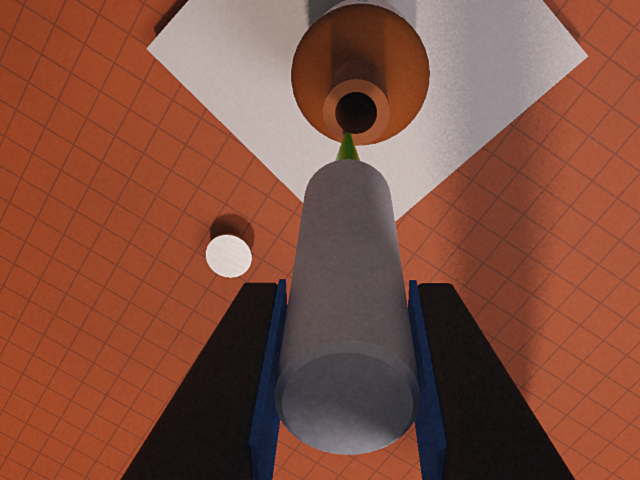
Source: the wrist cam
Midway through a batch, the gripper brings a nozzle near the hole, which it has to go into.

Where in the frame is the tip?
(347, 136)
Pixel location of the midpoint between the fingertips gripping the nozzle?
(347, 316)
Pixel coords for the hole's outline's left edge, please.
(335, 112)
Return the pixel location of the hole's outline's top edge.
(356, 91)
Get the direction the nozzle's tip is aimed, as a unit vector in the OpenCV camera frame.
[0.04, -0.45, 0.89]
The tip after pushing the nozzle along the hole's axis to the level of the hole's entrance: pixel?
(347, 136)
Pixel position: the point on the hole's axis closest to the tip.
(356, 113)
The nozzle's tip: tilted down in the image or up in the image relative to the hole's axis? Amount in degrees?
5° up
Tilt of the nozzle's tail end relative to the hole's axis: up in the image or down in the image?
down
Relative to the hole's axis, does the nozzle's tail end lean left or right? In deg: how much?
2° right
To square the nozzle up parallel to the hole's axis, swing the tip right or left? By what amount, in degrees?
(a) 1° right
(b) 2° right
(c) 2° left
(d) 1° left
b
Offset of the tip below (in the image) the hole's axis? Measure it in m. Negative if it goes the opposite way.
0.0061
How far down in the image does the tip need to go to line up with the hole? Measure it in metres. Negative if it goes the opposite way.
-0.0061
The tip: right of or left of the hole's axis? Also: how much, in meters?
0.0020 m left
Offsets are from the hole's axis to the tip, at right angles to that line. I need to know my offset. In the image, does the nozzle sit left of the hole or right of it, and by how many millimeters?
Left of it, 2.0 mm
